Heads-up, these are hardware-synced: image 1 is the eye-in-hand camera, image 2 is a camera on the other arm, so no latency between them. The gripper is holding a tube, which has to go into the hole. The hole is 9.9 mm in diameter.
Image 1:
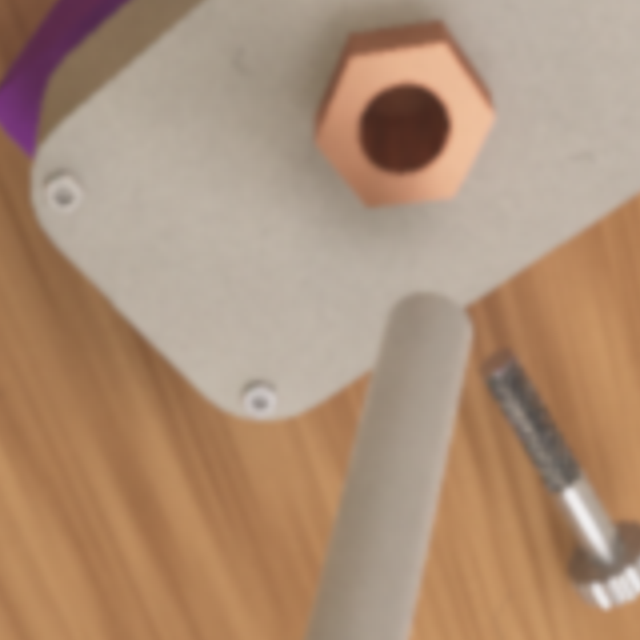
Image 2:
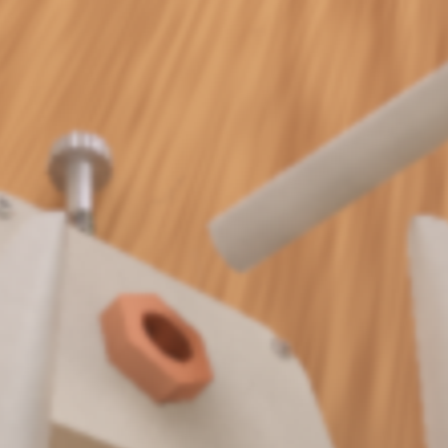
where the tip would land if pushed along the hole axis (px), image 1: [423, 278]

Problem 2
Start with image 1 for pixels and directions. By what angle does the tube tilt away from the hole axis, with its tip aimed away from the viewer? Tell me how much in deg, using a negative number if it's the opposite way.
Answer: -0.2
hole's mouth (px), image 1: [404, 129]
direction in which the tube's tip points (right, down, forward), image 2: [-0.79, 0.52, 0.32]
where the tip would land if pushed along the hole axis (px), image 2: [188, 287]

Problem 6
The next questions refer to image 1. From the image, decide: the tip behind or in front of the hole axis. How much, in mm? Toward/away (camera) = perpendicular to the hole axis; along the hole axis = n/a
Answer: behind, 17 mm

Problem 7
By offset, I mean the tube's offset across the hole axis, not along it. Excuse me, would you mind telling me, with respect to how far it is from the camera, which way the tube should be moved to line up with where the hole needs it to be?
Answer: Nearer the camera
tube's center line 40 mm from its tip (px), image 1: [367, 589]
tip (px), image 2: [227, 247]
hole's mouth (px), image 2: [167, 336]
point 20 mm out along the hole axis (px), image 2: [257, 245]
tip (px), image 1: [428, 330]
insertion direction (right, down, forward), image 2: [-0.66, 0.67, 0.35]
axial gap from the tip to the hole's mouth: 10 mm
